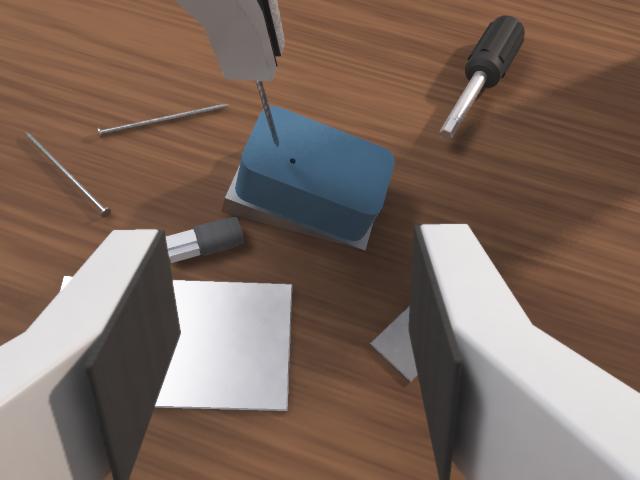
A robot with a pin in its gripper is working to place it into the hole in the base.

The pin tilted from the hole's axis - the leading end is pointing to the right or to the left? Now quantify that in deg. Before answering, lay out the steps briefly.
Leading end at [278, 147]
30 mm back along its center line: [264, 101]
If it were straight, that would be at [290, 105]
The difference has a component of 25.3 px to the left
At about 2.36 px/mm, that's 25.3 / 2.36 = 10.7 mm
Its tail end leans asin(10.7 / 30) = 21° that way, so its leading end points to the right
So: 21 degrees right
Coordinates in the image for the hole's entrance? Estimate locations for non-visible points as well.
[293, 160]
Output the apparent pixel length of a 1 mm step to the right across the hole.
2.1
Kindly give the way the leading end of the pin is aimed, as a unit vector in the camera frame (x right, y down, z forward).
[0.13, 0.51, 0.85]
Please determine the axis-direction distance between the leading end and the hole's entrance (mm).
7.1
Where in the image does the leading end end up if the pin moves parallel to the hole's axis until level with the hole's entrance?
[275, 155]
